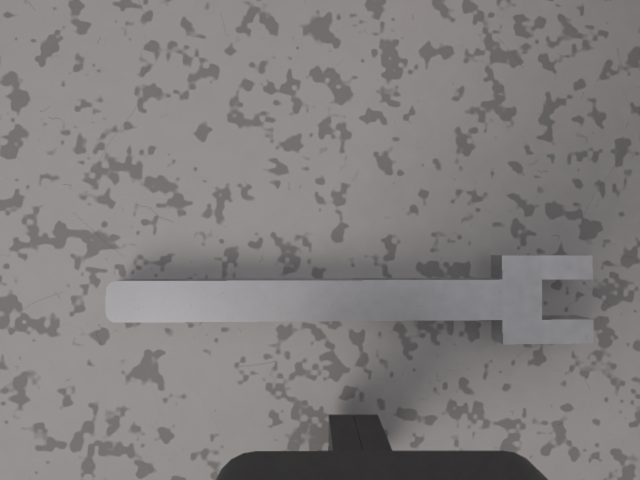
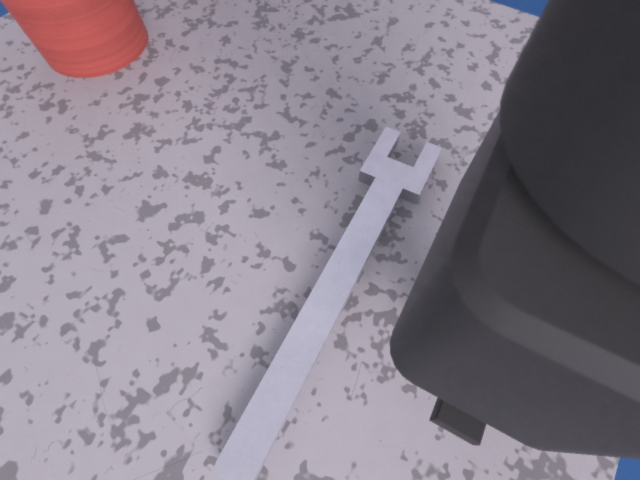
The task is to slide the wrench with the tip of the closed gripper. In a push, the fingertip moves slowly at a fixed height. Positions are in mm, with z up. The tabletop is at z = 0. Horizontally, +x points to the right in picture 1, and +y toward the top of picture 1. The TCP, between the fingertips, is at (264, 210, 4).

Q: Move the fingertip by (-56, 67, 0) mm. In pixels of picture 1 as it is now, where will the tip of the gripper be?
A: (202, 261)

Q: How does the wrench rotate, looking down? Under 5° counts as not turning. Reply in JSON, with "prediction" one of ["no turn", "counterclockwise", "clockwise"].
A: {"prediction": "clockwise"}
